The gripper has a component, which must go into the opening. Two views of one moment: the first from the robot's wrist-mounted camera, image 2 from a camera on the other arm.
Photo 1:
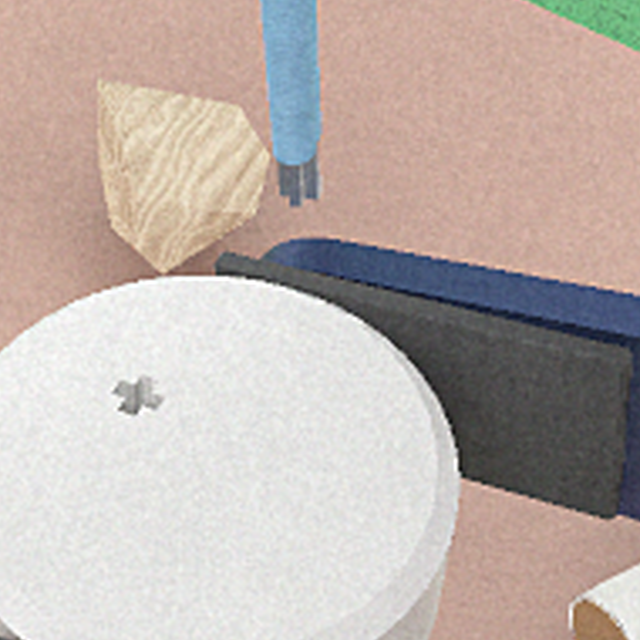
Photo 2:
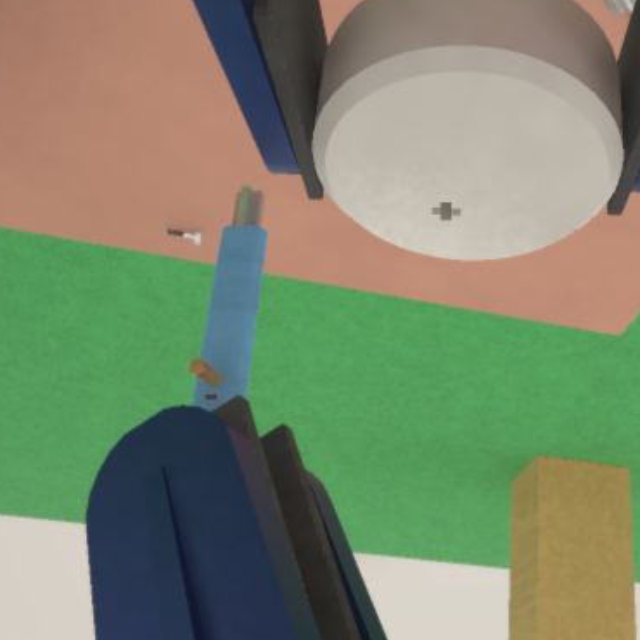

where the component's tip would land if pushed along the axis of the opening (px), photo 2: (251, 191)
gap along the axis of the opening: 0 mm

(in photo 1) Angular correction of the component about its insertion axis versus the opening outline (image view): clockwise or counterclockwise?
clockwise

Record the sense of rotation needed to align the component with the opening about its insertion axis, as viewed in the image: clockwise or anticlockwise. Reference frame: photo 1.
clockwise
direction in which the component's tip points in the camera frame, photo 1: [0.10, 0.69, 0.72]

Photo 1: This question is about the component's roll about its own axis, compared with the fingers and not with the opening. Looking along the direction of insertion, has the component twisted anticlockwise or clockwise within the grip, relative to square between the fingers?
clockwise

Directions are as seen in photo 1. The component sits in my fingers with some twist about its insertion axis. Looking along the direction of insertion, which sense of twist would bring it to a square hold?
Counterclockwise
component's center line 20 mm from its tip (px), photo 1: (290, 27)
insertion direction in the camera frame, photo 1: [0.01, 0.66, 0.75]
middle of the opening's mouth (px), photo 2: (445, 211)
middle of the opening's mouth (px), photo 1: (138, 395)

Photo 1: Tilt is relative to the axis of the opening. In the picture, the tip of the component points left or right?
right

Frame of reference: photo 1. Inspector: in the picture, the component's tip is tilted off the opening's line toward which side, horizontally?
Right
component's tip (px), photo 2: (251, 193)

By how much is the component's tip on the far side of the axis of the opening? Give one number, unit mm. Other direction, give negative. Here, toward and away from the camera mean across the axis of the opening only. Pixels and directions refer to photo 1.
26
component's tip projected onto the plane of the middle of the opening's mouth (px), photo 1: (300, 196)
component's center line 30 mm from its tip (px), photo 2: (222, 378)
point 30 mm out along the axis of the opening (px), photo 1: (124, 143)
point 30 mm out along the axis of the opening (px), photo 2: (434, 386)
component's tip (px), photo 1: (300, 194)

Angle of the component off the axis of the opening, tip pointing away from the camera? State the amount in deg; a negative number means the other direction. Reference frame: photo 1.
-3

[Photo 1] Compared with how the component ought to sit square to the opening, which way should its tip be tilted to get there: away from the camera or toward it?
Away from the camera

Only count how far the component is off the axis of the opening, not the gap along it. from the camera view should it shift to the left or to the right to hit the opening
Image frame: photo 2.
to the right

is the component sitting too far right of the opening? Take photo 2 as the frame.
no
